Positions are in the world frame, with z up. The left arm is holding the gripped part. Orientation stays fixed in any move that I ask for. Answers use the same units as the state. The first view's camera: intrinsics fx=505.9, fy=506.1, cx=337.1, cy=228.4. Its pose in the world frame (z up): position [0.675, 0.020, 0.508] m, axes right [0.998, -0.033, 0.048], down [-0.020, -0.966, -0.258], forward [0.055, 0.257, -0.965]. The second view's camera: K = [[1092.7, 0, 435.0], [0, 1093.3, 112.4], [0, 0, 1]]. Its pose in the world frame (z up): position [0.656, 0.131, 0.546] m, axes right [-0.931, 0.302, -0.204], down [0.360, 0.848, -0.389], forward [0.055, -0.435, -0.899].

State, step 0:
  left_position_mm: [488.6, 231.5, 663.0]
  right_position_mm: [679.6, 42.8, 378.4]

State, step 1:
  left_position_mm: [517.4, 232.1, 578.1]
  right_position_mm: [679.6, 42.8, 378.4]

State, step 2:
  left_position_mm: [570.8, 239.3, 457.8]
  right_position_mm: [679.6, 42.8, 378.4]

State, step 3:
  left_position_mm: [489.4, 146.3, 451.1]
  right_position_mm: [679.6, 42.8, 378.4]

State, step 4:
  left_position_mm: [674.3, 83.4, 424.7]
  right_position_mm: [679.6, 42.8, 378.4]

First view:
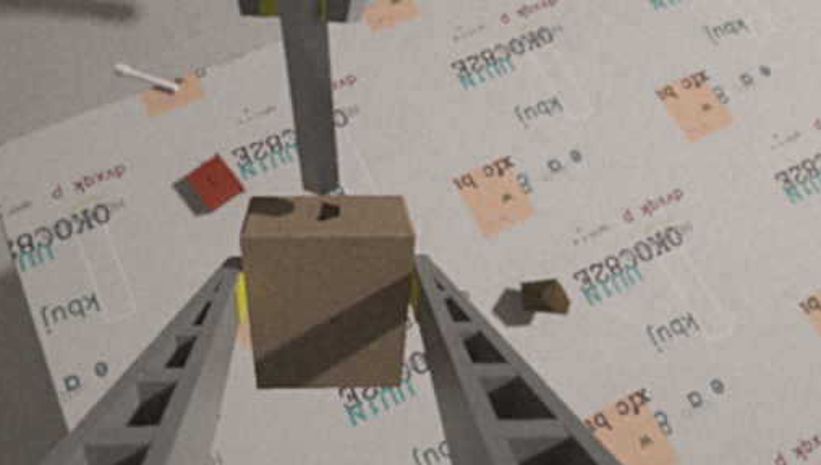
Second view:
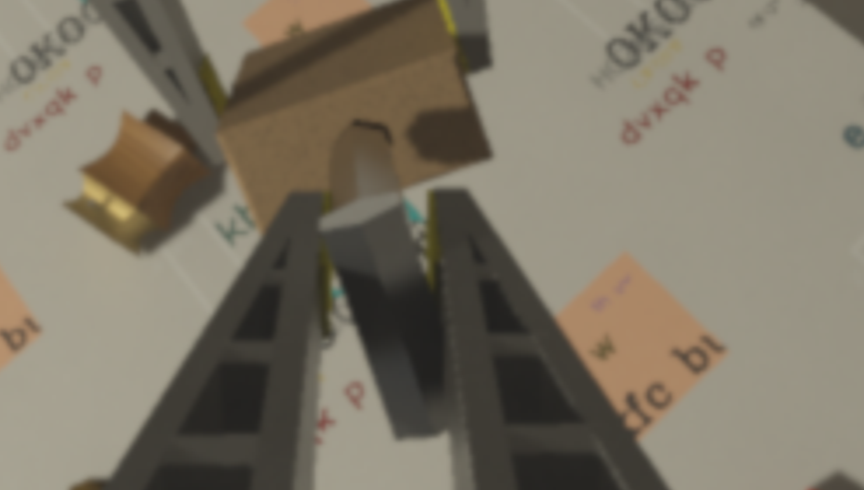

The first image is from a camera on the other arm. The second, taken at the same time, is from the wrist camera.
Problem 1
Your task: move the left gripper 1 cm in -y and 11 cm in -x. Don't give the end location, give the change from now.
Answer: [-110.0, -10.0, 0.0]

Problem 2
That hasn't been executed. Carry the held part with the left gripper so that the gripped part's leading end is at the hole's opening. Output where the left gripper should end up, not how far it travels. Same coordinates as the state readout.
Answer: [674.3, 79.2, 417.7]
